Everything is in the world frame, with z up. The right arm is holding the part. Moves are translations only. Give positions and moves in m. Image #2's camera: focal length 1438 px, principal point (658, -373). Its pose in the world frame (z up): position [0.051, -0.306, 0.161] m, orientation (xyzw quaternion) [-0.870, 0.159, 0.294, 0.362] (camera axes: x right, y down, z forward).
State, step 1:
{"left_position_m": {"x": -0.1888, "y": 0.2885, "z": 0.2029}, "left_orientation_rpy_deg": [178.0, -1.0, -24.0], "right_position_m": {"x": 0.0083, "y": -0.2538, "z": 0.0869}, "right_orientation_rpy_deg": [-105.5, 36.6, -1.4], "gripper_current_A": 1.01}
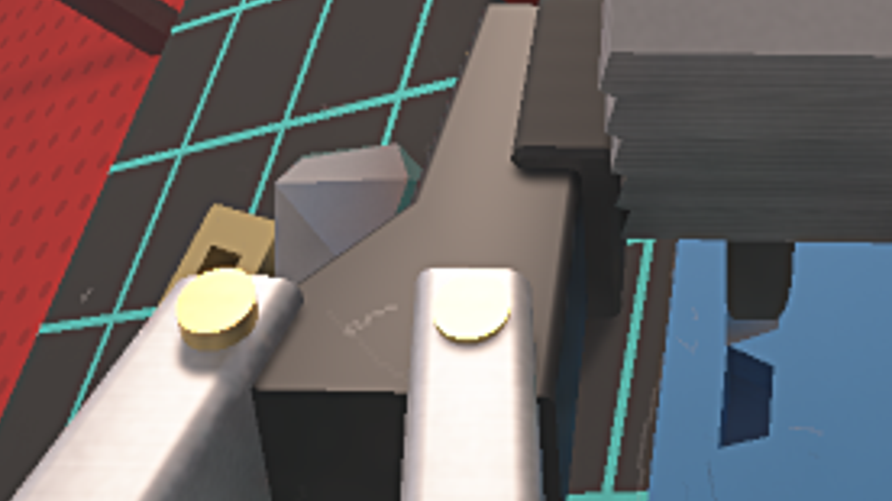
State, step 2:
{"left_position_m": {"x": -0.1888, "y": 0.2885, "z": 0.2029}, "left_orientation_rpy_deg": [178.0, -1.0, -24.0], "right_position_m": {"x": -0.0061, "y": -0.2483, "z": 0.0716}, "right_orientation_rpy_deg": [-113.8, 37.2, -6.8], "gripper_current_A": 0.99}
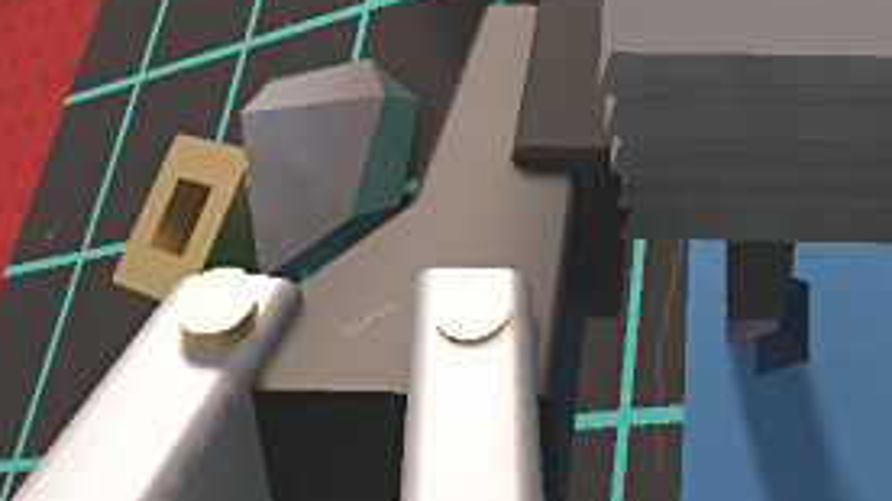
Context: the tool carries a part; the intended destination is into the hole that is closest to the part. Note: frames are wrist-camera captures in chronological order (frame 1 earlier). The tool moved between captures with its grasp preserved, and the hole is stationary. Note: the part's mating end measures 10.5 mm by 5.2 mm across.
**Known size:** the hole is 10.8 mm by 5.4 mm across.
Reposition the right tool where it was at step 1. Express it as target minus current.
{"x": 0.0144, "y": -0.0055, "z": 0.0153}
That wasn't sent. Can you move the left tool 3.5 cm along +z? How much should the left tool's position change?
{"x": 0.0000, "y": 0.0000, "z": 0.0350}
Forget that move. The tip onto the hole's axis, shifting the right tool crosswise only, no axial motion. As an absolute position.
{"x": -0.0039, "y": -0.2511, "z": 0.0698}
